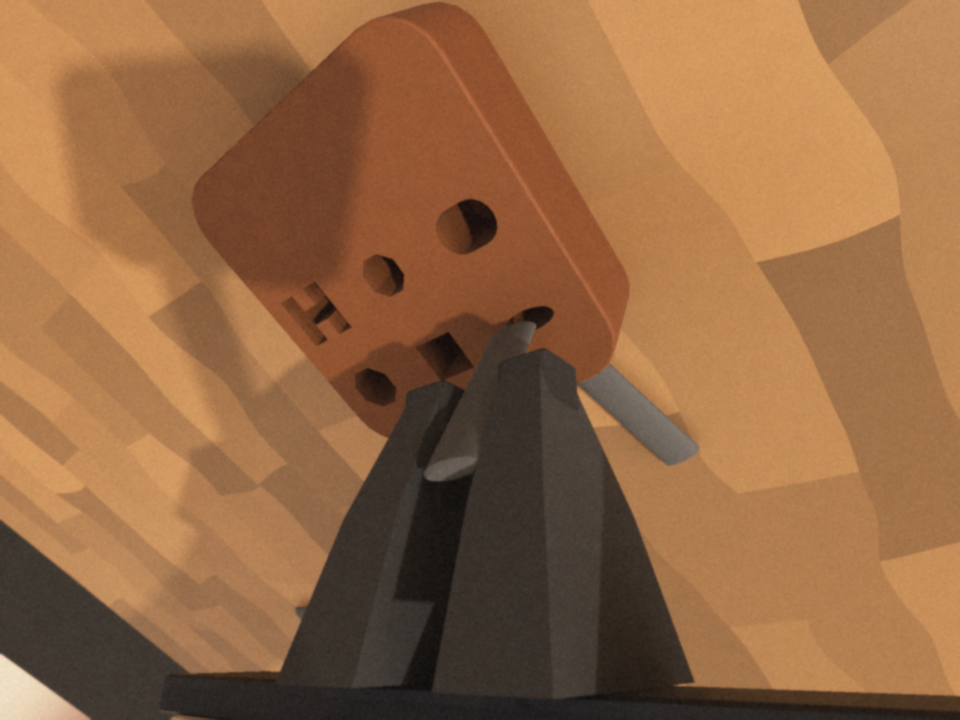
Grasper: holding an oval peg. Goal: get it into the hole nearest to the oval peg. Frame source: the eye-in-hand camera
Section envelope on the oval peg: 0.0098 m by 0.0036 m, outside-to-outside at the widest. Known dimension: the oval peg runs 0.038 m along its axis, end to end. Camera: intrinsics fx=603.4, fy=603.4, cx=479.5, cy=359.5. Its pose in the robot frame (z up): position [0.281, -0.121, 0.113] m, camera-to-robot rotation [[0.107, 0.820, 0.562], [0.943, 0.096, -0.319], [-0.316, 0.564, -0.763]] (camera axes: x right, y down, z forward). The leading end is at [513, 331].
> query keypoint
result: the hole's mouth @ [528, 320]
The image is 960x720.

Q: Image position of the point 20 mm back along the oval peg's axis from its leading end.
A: [485, 394]
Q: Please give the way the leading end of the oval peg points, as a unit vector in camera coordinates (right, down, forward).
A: [0.27, -0.54, 0.80]
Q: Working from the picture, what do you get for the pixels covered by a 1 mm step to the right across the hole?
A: 5.4
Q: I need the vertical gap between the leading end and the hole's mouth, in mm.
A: 2
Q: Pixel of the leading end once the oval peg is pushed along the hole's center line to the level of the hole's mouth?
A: [516, 326]
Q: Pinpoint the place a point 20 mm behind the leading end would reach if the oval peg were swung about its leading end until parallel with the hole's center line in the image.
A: [479, 397]
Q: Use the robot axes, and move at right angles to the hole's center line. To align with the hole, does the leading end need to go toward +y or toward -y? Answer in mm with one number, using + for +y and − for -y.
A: 2
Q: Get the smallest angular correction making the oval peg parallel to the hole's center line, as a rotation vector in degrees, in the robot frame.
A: [3, 2, 0]
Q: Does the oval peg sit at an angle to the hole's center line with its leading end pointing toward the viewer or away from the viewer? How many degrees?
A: 3° away
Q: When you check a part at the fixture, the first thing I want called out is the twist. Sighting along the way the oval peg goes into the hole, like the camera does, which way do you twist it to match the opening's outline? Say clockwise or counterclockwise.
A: counterclockwise
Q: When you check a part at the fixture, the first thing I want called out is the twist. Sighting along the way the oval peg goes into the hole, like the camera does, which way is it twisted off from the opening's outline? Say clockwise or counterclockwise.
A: clockwise
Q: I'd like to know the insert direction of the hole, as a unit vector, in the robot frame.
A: [0.00, 0.00, -1.00]
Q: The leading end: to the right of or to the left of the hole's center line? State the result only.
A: left
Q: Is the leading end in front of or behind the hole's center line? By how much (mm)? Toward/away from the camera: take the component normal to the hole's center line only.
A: 2 mm behind
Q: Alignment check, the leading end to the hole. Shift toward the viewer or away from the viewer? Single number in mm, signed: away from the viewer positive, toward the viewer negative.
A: -2
